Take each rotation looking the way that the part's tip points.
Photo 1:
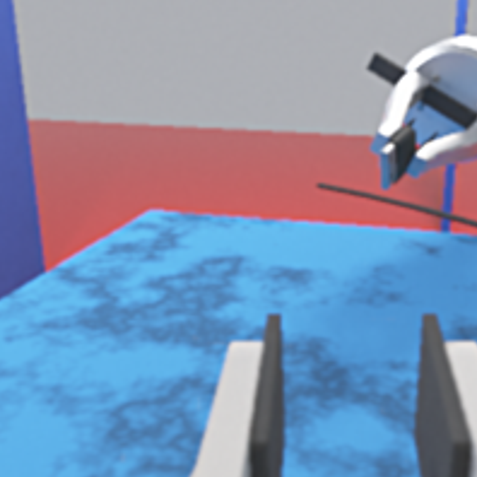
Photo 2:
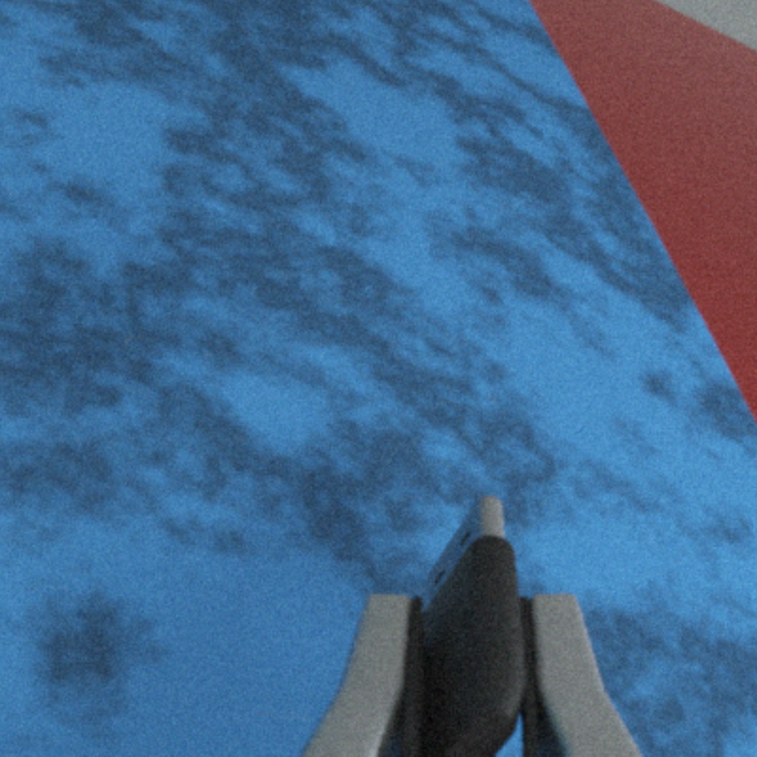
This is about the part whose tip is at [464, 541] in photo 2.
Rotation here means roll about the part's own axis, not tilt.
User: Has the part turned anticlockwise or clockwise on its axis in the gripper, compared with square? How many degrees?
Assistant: clockwise, 28.3°
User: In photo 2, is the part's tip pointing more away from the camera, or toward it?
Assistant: away
